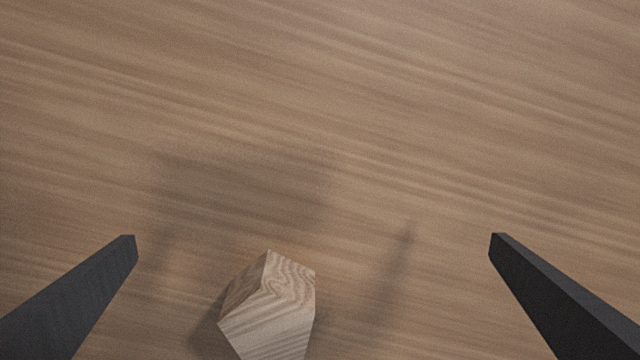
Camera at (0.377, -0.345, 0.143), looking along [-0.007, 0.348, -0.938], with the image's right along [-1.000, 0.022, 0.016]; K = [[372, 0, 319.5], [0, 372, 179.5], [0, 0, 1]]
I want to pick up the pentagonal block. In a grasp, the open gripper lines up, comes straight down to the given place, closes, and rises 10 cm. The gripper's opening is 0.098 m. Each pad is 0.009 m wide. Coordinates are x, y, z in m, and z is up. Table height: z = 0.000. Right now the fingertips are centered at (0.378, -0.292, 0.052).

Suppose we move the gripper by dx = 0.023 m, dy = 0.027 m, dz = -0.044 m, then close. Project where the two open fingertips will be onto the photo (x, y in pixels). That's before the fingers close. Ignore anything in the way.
(141, 250) and (378, 248)

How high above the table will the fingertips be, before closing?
0.008 m

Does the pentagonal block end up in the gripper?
No.

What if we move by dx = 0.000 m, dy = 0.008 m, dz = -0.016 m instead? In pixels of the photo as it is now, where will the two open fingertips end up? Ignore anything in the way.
(163, 243) and (464, 241)

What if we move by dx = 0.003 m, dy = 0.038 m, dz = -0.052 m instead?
(199, 261) and (420, 260)

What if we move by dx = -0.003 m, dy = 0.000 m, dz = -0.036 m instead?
(189, 195) and (455, 194)

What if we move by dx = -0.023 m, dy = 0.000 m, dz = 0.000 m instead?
(219, 243) and (570, 241)

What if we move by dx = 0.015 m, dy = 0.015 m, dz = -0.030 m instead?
(140, 239) and (408, 238)

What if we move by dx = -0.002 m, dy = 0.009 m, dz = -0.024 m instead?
(177, 233) and (459, 231)
